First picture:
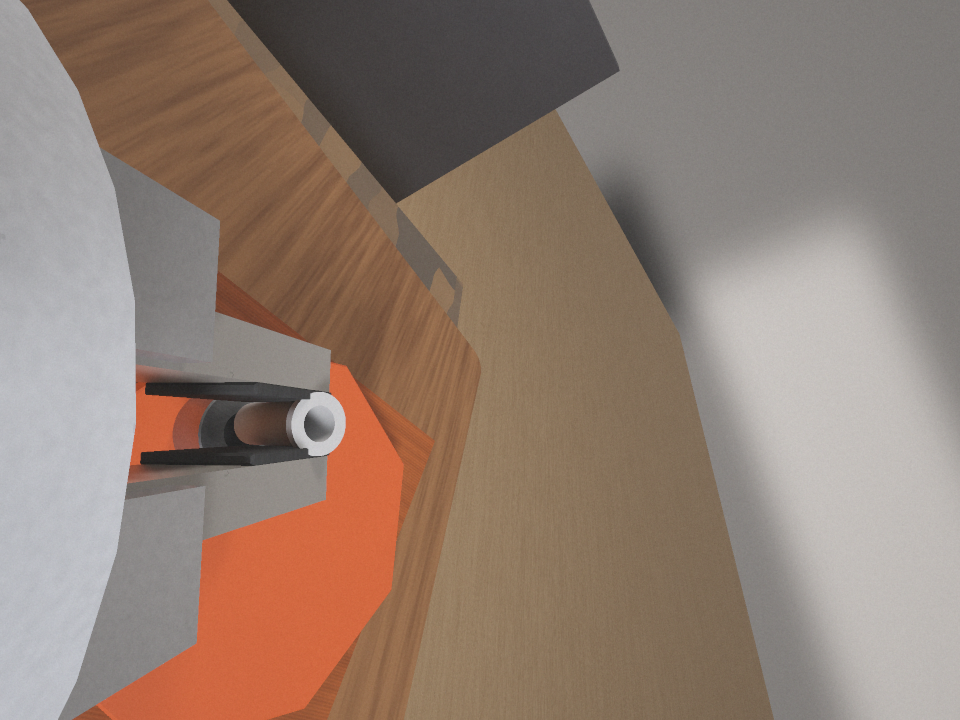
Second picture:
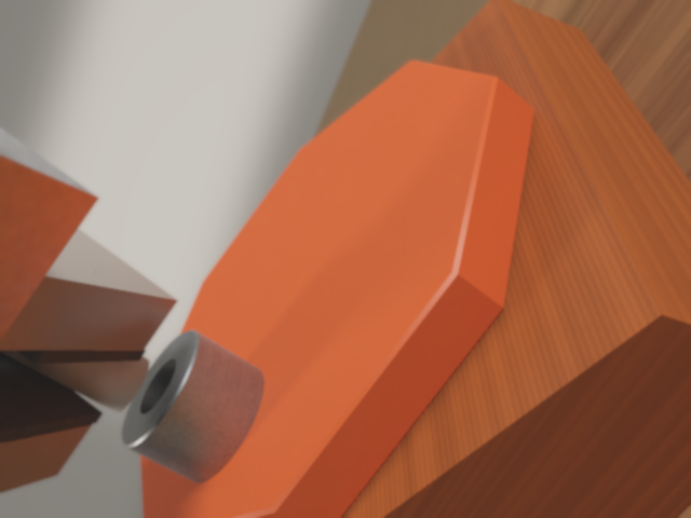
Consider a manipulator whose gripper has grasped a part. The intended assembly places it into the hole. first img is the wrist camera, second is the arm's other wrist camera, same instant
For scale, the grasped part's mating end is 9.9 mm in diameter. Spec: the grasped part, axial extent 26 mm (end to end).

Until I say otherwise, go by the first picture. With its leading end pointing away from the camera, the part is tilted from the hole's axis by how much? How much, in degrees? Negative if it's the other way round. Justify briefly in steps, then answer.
Leading end at (253, 423)
20 mm back along its center line: (302, 423)
If it were straight, that would be at (302, 423)
The difference has a component of 0.0 px away from the camera
At about 4.02 px/mm, that's 0.0 / 4.02 = 0.0 mm
Its tail end leans asin(0.0 / 20) = 0° that way
Answer: 0
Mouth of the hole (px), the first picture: (244, 432)
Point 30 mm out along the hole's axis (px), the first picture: (318, 434)
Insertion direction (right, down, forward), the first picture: [-0.77, 0.07, 0.63]
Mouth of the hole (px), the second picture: (158, 385)
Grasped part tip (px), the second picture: (132, 385)
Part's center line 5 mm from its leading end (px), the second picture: (105, 371)
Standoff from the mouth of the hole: 3.6 mm
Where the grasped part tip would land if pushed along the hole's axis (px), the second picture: (150, 395)
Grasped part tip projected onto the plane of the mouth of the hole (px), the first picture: (246, 423)
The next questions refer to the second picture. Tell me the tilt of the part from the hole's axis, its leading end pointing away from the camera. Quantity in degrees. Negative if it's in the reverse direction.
0
